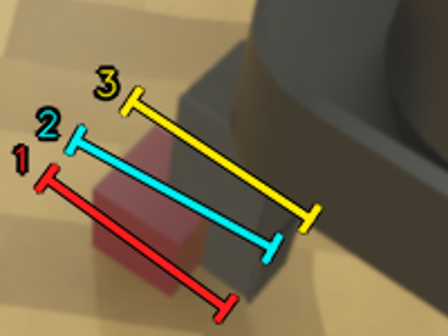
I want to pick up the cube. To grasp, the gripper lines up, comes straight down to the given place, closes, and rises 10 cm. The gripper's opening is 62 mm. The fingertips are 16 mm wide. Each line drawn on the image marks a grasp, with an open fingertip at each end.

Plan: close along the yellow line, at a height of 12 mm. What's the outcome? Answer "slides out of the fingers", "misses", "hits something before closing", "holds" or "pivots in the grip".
misses
